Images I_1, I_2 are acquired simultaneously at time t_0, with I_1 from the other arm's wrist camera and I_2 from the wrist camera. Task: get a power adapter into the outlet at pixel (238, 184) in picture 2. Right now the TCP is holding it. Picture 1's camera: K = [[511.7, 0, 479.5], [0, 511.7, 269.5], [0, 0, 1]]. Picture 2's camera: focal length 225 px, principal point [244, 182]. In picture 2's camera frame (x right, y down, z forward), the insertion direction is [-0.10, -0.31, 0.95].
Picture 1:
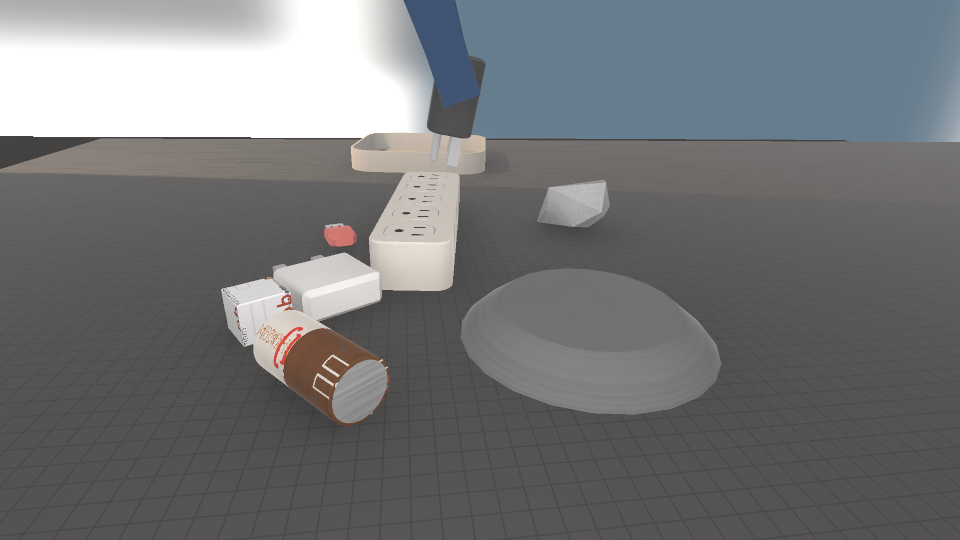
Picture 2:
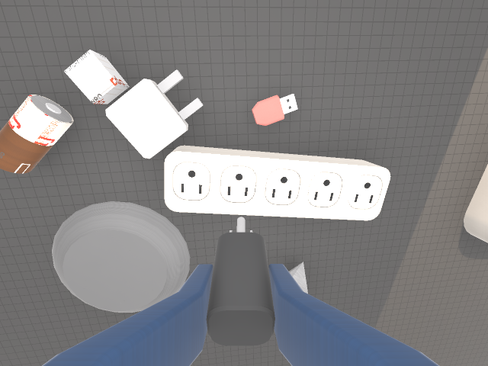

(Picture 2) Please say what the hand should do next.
Swing the power adapter's rear end 7 deg right and 9 deg towards the camera, pivoting on its leading end. Turn it 6 deg clockwise, as seen from its rear end. Shift the power adapter 3.8 mm right and 16.4 mm towards the camera. Then slide it straight in.

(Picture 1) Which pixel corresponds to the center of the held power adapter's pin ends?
[442, 161]

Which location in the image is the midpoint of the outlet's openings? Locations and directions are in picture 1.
[415, 213]

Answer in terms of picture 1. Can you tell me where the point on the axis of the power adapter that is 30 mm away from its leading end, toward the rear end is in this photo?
[452, 111]

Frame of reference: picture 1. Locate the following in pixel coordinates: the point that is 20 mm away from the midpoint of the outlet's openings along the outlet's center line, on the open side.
[414, 181]

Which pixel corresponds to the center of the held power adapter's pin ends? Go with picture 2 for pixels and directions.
[241, 227]

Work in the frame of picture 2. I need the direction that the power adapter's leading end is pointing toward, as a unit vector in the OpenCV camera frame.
[-0.01, -0.48, 0.88]

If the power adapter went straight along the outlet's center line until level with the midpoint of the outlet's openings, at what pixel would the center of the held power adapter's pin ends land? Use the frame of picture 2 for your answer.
[237, 205]

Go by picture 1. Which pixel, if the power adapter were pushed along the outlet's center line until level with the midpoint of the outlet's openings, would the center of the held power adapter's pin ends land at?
[442, 213]

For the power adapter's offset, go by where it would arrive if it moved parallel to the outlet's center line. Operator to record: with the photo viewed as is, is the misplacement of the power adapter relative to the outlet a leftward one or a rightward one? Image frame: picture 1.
Rightward

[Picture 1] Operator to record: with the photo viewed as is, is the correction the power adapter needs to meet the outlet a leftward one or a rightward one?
Leftward
